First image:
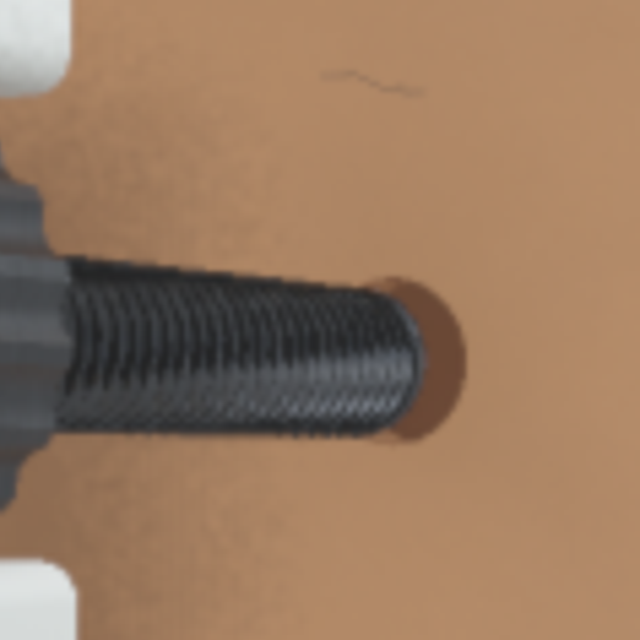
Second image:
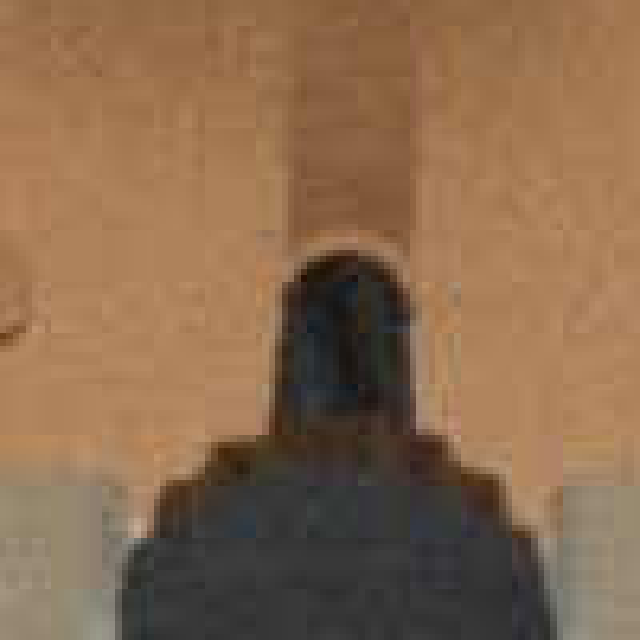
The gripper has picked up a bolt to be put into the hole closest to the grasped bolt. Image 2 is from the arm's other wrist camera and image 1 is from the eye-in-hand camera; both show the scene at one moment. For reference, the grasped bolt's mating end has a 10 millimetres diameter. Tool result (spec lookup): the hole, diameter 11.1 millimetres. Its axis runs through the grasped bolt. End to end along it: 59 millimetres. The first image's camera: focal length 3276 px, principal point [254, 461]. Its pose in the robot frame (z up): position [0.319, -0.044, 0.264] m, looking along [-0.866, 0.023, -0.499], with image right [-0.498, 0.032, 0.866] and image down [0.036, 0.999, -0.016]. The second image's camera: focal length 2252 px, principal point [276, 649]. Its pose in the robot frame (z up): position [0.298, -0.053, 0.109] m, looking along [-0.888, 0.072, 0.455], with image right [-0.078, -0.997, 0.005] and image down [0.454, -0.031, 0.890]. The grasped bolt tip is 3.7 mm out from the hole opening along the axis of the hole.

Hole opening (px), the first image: [391, 361]
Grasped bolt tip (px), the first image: [361, 362]
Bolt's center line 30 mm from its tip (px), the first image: [112, 347]
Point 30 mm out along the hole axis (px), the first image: [150, 367]
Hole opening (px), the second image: [348, 297]
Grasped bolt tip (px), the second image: [345, 309]
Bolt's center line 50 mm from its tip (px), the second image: [335, 591]
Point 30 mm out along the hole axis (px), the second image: [325, 439]
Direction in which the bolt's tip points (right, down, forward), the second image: [0.04, -0.46, 0.89]
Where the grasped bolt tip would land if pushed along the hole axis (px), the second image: [348, 294]
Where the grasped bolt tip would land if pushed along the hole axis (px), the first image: [387, 362]
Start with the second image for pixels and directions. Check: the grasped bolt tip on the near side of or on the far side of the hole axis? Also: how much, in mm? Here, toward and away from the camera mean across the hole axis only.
0 mm
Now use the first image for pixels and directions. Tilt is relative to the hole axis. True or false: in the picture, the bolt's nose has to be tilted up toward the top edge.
True
